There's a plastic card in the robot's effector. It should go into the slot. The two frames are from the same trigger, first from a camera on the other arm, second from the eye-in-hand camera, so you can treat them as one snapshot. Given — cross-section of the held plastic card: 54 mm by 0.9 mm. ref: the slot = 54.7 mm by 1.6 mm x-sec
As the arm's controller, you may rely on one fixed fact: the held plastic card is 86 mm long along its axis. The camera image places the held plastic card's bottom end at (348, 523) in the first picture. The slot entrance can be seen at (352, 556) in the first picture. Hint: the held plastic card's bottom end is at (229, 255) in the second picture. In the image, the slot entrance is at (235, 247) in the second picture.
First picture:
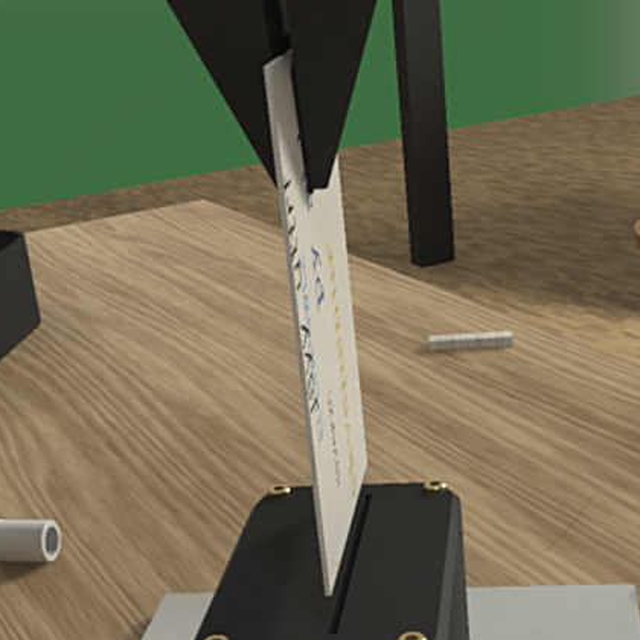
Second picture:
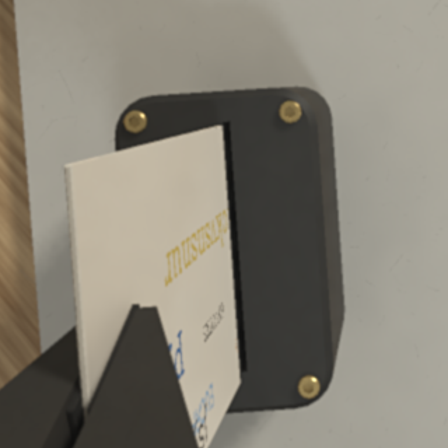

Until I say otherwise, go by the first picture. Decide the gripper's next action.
It's lined up and straight, so guide it straight in.
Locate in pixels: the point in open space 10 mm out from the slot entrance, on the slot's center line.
(347, 509)
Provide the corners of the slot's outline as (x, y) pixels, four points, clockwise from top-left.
(364, 495), (371, 495), (337, 631), (328, 631)
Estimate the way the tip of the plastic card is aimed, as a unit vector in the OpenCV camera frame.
[0.08, 0.92, 0.39]
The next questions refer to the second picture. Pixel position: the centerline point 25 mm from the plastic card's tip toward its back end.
(203, 282)
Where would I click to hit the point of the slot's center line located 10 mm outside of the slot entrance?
(226, 256)
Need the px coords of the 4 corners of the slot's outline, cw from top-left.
(222, 125), (230, 124), (247, 368), (240, 368)
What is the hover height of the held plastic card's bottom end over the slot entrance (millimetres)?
7 mm
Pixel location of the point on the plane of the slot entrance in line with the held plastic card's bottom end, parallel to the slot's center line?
(235, 248)
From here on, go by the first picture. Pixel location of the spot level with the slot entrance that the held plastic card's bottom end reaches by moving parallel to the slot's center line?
(352, 557)
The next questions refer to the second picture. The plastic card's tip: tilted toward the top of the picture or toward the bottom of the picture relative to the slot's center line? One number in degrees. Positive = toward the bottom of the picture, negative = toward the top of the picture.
0.0
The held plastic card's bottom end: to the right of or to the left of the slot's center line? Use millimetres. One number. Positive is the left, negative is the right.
0
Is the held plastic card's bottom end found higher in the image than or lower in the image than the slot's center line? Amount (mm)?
0 mm
